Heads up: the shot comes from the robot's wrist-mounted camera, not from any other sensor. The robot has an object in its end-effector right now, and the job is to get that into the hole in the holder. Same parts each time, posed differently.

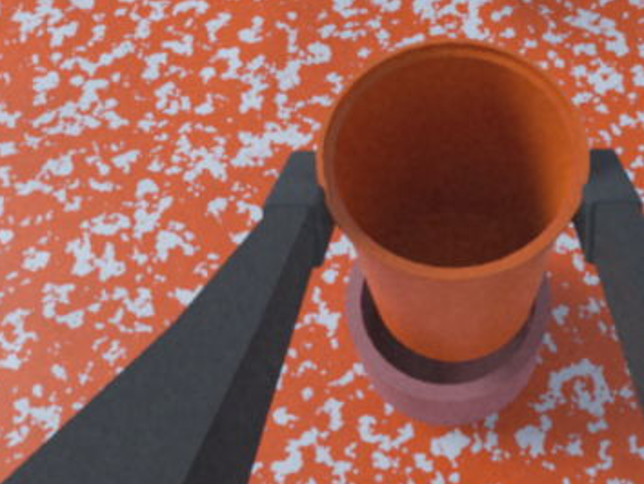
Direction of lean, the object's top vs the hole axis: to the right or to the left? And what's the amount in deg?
0°
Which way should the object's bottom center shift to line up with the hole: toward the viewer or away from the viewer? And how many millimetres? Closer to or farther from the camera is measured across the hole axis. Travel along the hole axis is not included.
2.5 mm toward

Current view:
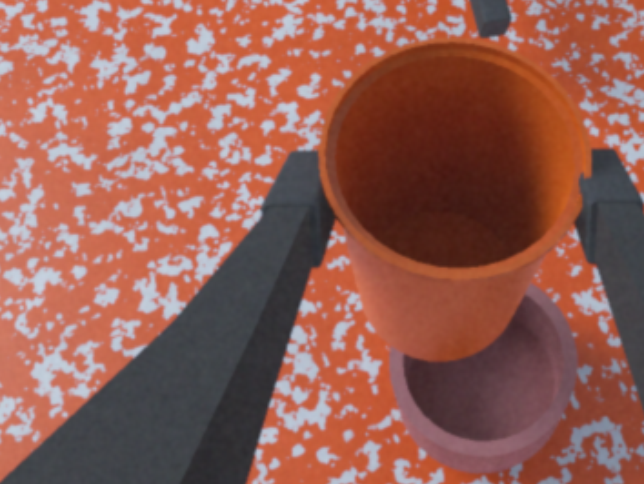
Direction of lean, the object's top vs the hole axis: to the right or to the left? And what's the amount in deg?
4° right
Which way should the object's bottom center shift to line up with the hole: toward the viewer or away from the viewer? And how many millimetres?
10.1 mm toward

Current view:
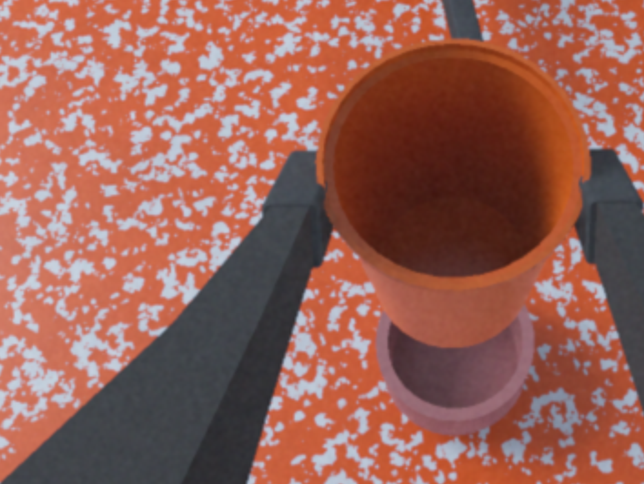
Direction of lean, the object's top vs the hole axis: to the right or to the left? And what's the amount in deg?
0°
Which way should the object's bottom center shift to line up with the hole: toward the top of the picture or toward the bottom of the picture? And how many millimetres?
0.4 mm up

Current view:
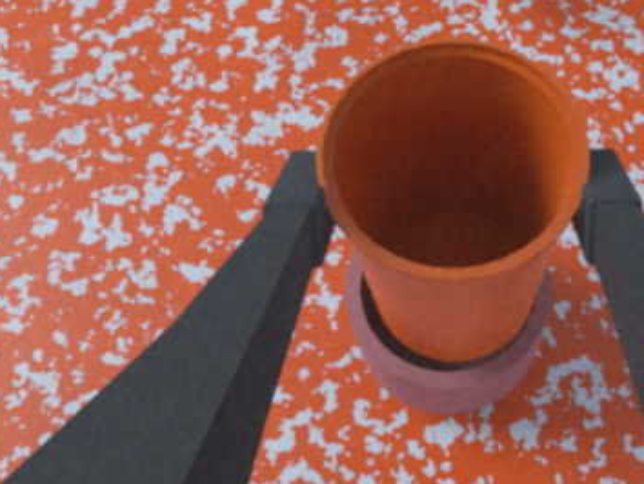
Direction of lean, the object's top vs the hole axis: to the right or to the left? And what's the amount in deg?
0°
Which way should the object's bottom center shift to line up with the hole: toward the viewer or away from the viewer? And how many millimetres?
0.2 mm toward
